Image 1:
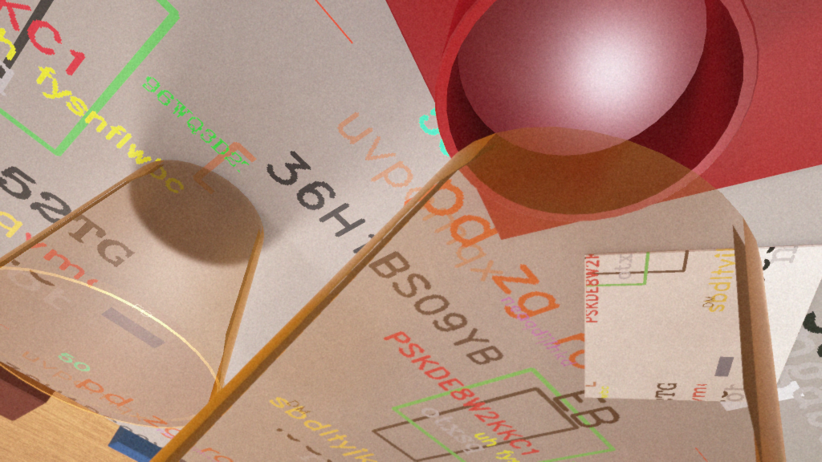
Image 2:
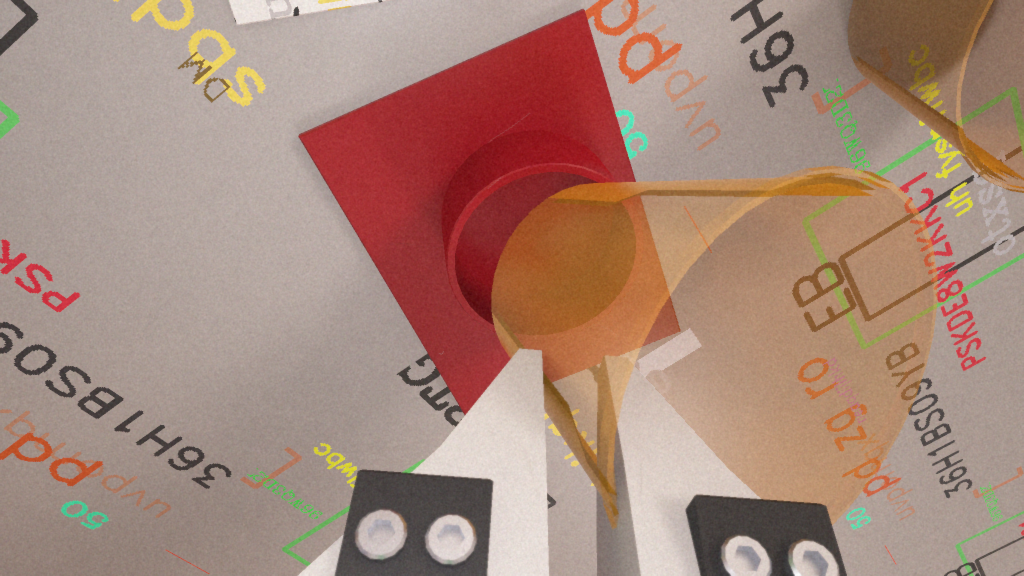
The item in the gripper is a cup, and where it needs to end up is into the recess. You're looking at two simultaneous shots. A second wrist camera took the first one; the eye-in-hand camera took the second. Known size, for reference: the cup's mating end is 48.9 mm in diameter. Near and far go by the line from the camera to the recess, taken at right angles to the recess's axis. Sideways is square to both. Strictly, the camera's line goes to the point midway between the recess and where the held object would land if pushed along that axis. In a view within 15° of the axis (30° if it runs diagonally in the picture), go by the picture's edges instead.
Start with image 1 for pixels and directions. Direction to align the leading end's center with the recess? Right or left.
Right
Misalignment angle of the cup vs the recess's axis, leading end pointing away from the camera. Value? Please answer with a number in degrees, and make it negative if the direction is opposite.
-6
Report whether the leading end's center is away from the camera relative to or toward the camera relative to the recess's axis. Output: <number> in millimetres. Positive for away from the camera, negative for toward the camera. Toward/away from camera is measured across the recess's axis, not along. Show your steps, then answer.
Image 1: leading end at [574, 251], recess at [584, 107]
Image 2: leading end at [584, 286], recess at [546, 259]
Let g be the gap along the axis, d the offset away from image 1's camera, and s the offset to the right in image 1
s ≈ -4.9 mm
In image 1 it looks 21.4 mm out along the axis: 0.48 g + 0.87 d + 0.04 s = 21.4
In image 2 it looks 9.2 mm out along the axis: 0.51 g - 0.85 d - 0.11 s = 9.2
Solving: g = 30.4 mm, d = 8.1 mm
Answer: 8.1
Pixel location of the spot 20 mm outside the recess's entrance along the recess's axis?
[595, 167]
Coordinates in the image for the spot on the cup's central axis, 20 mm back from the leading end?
[531, 360]
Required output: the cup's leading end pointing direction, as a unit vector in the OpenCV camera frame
[0.46, -0.73, 0.50]
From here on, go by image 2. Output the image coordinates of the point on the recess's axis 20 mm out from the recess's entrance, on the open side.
[561, 296]
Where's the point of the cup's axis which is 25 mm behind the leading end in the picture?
[651, 321]
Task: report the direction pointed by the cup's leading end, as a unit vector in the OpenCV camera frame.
[-0.46, -0.29, 0.84]
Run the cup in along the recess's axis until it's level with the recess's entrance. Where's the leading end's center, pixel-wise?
[558, 230]
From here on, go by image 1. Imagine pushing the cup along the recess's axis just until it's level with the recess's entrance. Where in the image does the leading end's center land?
[563, 147]
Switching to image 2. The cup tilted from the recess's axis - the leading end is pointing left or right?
Left
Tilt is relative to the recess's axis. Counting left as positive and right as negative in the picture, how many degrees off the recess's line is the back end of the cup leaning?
-22°
